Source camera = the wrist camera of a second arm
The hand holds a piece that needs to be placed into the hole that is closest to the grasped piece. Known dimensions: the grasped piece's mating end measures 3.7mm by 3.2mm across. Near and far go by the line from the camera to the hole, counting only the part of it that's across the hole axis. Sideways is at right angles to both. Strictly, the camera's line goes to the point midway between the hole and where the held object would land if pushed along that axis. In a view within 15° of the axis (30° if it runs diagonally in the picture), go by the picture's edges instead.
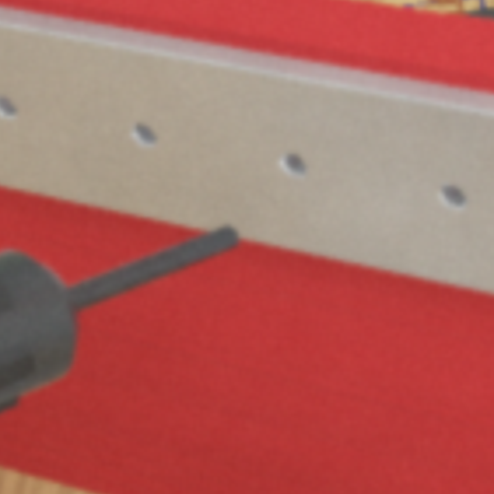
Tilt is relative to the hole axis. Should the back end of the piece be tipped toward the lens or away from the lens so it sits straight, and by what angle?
Away from the lens, 3°

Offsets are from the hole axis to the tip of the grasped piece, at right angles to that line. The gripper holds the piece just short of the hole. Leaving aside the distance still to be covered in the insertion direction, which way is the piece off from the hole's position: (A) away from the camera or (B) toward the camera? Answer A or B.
A

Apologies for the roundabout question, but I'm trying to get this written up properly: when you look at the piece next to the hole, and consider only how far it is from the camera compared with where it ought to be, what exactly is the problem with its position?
It's too far from the camera

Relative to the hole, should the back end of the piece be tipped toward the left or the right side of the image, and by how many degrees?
Toward the right side, 21 degrees

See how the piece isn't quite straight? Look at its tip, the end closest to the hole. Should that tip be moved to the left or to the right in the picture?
Left

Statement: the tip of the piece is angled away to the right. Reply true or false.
true
